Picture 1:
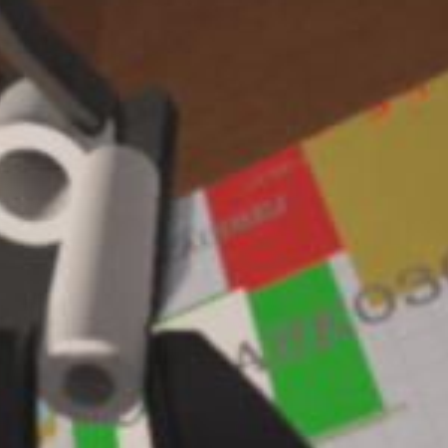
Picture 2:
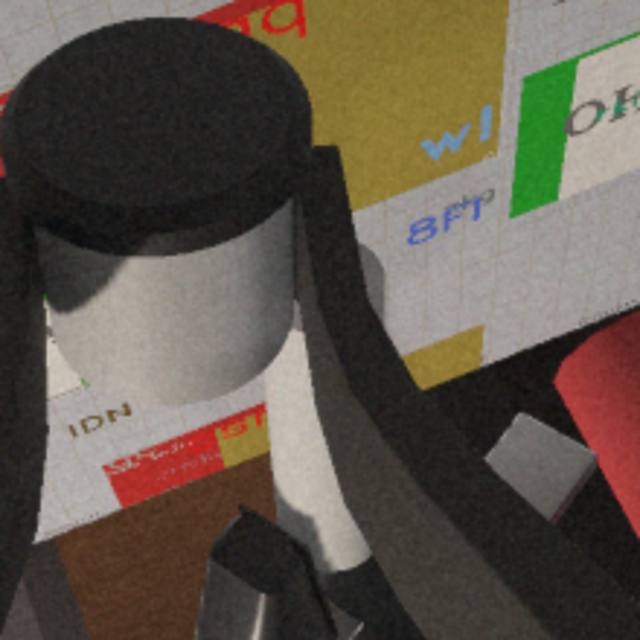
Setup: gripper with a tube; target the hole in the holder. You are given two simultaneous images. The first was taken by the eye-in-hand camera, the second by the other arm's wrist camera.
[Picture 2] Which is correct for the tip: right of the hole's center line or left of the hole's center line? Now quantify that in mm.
Right, 14 mm
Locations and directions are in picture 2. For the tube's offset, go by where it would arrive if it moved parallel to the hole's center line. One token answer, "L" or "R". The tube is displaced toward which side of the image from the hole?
R
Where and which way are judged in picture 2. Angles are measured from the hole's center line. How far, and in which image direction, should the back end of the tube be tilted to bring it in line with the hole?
2.2° to the left
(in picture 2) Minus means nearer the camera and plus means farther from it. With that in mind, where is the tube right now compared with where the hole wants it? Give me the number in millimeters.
+7 mm
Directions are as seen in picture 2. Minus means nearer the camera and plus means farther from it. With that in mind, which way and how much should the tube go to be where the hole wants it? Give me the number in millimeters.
-7 mm
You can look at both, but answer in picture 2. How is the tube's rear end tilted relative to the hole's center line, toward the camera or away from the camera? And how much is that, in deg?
Away, 3.2 deg
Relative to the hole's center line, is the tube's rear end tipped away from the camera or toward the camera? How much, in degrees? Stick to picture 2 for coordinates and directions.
Away, 3.2 deg
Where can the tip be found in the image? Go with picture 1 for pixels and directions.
(117, 181)
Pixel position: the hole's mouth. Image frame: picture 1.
(29, 185)
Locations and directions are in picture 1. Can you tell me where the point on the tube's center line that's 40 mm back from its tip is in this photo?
(92, 352)
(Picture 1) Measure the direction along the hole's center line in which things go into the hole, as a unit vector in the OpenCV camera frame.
[0.21, -0.46, 0.86]
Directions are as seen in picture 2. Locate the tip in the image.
(320, 282)
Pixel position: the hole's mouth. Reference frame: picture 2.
(171, 309)
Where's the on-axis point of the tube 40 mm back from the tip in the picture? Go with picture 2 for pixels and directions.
(329, 500)
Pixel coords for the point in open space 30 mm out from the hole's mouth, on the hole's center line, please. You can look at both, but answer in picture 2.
(189, 499)
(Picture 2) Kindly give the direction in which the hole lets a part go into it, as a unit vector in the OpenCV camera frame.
[-0.10, -0.64, -0.76]
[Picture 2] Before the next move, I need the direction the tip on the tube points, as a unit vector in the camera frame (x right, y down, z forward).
[-0.15, -0.60, -0.79]
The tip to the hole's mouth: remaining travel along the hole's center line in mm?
6 mm
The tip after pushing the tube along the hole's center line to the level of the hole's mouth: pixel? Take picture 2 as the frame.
(320, 241)
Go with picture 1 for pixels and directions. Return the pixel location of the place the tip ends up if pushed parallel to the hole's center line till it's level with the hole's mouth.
(122, 163)
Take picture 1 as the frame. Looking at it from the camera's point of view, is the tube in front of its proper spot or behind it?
front
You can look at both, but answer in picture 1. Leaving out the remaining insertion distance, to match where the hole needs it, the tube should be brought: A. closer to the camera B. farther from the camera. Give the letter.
B
